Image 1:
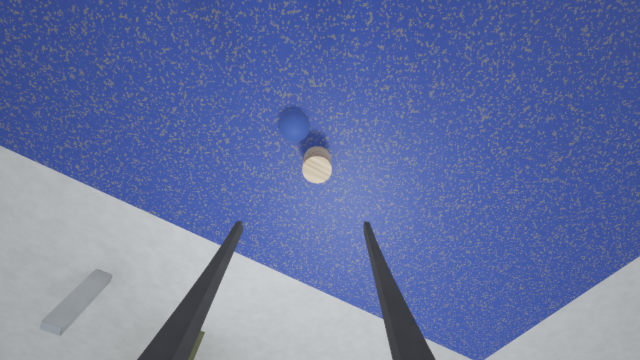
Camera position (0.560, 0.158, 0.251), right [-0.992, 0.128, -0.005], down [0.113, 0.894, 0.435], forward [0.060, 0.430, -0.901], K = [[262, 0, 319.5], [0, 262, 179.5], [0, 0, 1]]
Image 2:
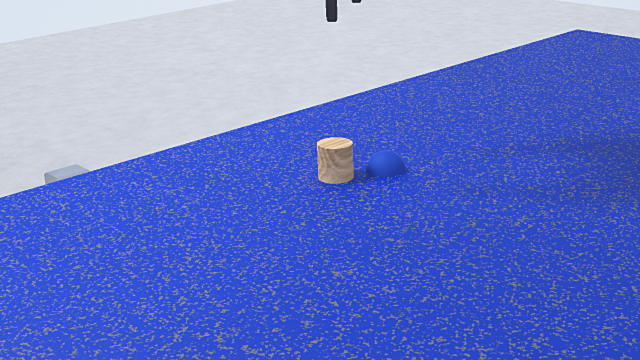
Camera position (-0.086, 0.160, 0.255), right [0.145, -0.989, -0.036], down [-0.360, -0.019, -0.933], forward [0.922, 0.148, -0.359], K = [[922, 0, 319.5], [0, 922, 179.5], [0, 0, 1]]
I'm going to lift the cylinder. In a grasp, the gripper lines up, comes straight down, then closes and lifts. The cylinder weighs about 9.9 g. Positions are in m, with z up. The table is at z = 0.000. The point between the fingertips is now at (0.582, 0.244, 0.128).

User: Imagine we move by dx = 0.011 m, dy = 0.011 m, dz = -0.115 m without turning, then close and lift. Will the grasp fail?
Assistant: No.

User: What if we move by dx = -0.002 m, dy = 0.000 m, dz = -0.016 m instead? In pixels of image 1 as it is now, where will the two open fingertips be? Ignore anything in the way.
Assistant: (253, 209) and (364, 210)

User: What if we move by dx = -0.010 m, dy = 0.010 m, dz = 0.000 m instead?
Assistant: (263, 236) and (381, 237)

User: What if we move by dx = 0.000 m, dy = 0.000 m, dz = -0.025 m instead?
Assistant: (253, 202) and (358, 203)

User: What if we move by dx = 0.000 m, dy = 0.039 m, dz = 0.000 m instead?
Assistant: (258, 275) and (367, 276)
